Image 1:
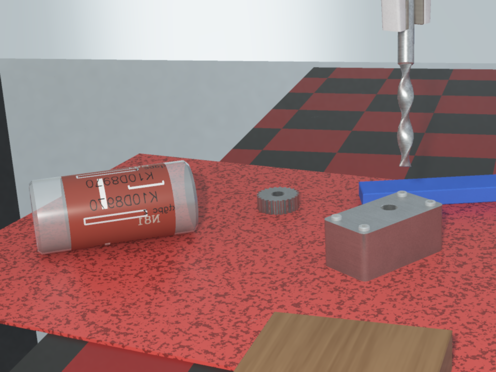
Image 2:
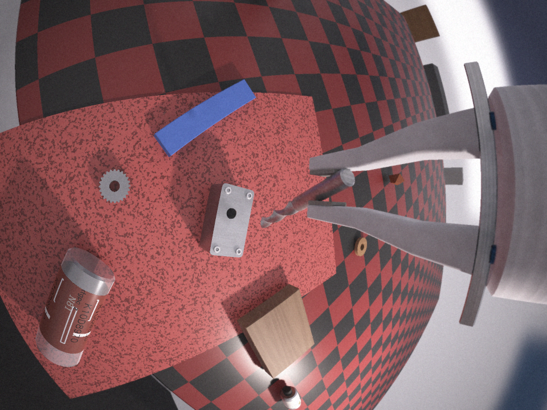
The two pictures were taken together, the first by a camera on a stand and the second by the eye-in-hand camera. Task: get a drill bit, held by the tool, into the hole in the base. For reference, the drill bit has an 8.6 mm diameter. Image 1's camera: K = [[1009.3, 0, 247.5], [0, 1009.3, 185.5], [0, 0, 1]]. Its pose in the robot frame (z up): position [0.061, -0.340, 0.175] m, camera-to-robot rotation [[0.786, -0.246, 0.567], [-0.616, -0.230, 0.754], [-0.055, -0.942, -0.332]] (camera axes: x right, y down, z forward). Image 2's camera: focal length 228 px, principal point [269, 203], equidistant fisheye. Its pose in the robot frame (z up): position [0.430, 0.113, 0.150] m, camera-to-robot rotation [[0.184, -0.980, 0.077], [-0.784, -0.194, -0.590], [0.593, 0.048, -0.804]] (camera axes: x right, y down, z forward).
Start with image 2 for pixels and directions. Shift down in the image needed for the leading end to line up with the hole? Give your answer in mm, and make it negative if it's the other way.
-2.6
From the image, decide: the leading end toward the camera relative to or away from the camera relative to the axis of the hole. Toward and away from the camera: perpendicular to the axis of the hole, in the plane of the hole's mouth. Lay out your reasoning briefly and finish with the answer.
Image 2: leading end at [262, 222], hole at [231, 213]
Image 1: leading end at [405, 166], hole at [389, 207]
Let g be the gap along the axis, d the offset away from image 2's camera, and s the offset downward in image 2
s ≈ 2.6 mm
In image 2 it looks 25.3 mm out along the axis: 0.46 g + 0.89 d - 0.01 s = 25.3
In image 1 it looks 21.2 mm out along the axis: 0.93 g - 0.25 d - 0.25 s = 21.2
Solving: g = 27.3 mm, d = 14.3 mm
Answer: Away
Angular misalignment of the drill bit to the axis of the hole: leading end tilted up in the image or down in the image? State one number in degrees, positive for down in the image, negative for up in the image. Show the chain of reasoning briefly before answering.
Leading end at [262, 222]
50 mm back along its center line: [294, 205]
If it were straight, that would be at [309, 232]
The difference has a component of 22.8 px up in the image
At about 1.66 px/mm, that's 22.8 / 1.66 = 13.7 mm
Its back end leans asin(13.7 / 50) = 16° that way, so its leading end points down in the image
Answer: 16
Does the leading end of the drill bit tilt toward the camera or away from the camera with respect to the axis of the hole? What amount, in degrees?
Away, 15 degrees
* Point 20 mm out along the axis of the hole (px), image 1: [389, 172]
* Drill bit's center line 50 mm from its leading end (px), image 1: [405, 71]
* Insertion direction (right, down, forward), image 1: [0.05, 0.94, 0.33]
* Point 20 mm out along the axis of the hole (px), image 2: [243, 215]
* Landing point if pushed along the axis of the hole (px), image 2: [245, 219]
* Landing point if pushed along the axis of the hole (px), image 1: [405, 215]
